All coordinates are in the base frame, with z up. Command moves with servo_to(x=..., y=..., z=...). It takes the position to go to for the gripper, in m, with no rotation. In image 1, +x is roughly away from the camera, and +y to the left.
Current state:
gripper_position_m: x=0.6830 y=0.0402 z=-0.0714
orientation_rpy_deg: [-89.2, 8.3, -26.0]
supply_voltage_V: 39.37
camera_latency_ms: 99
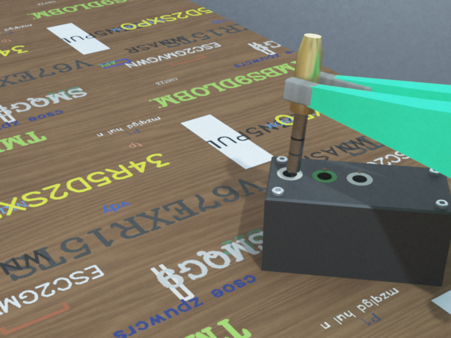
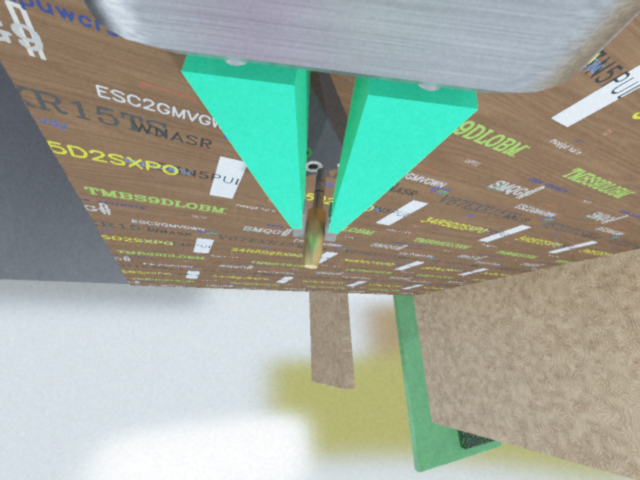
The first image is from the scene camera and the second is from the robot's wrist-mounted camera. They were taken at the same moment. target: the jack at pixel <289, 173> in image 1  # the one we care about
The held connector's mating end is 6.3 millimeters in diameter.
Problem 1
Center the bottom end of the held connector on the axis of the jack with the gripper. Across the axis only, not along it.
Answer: servo_to(x=0.6896, y=0.0415, z=-0.0714)
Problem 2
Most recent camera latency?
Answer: 99 ms
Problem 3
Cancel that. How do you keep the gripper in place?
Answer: servo_to(x=0.6830, y=0.0402, z=-0.0714)
